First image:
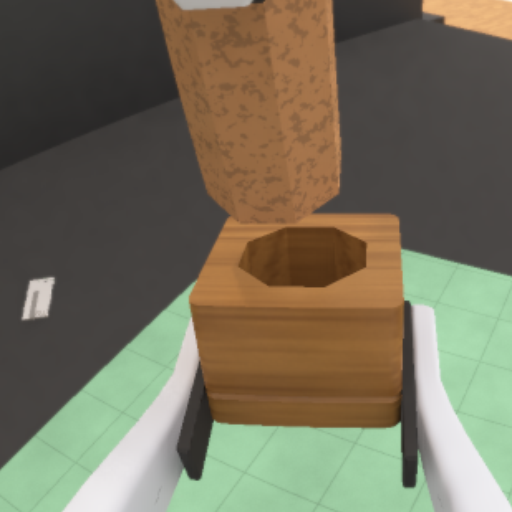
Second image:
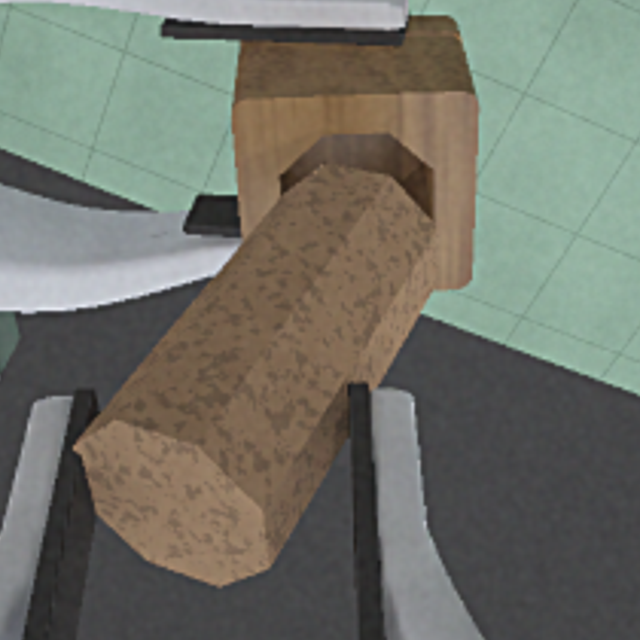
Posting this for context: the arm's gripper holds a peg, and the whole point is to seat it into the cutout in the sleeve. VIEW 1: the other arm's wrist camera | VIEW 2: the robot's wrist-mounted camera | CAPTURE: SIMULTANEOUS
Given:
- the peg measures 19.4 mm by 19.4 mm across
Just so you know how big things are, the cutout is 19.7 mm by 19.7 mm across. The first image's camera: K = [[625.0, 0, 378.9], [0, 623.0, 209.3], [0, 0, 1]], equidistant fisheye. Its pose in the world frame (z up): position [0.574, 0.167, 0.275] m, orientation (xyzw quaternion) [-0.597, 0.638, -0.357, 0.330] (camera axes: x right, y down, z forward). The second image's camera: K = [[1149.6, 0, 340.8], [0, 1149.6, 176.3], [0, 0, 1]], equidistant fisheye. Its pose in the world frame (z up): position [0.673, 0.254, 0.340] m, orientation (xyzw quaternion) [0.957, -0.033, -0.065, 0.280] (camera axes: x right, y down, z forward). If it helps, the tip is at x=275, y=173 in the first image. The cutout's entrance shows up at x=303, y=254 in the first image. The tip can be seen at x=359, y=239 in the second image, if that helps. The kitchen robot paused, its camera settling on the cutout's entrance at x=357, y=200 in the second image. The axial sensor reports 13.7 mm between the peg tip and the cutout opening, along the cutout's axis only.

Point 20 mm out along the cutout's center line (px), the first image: x=297, y=133
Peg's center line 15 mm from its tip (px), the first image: x=261, y=95
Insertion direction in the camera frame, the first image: [0.00, 0.91, 0.41]
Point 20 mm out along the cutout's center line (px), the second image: x=363, y=296
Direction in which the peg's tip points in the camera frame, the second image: [0.39, -0.50, 0.77]
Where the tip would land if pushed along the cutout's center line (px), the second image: x=355, y=176
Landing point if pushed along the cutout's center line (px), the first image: x=281, y=254
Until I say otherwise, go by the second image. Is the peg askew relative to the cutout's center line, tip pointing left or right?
Right
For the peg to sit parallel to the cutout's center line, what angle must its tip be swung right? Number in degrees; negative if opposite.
-24
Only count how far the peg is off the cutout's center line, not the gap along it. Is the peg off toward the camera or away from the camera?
toward the camera
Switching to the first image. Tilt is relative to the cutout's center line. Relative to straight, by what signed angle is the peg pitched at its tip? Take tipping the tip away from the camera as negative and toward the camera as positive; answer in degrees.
-24°
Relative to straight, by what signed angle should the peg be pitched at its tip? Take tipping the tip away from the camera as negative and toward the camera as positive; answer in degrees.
+24°
